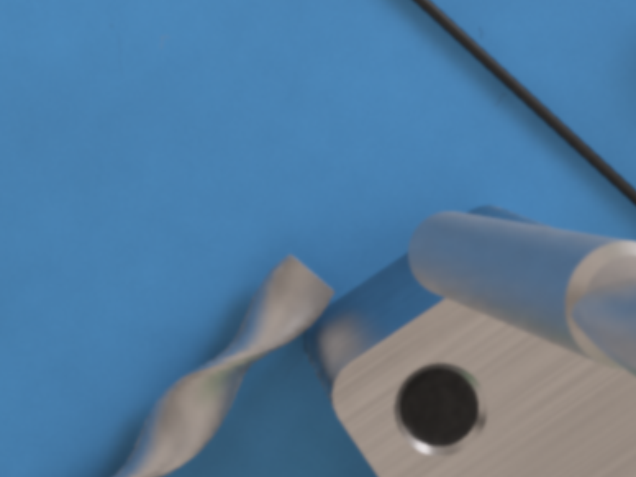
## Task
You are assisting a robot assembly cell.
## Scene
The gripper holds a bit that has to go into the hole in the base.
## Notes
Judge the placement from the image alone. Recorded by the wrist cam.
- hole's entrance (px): (440,409)
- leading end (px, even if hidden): (447,252)
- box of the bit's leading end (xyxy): [414, 219, 480, 286]
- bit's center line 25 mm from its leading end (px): (512,271)
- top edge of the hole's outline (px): (441,369)
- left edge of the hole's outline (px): (401,409)
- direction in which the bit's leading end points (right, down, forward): [-0.05, 0.05, 1.00]
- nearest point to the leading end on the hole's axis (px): (462,435)
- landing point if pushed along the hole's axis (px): (426,240)
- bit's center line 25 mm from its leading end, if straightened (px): (501,285)
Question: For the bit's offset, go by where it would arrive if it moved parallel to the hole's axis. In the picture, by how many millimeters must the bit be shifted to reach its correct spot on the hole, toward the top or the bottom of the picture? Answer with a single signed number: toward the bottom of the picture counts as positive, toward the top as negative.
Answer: +26 mm
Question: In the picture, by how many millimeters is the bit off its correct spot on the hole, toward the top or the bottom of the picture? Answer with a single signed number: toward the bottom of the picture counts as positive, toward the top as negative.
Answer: -26 mm
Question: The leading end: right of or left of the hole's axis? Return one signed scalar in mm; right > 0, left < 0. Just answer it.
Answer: -2
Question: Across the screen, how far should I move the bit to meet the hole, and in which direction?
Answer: 2 mm to the right
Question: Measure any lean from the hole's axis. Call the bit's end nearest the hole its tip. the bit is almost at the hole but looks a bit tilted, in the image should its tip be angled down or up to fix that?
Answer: its tip should be angled up.
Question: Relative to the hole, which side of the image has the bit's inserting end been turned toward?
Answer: Left
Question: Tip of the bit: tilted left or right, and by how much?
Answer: Left by 3°
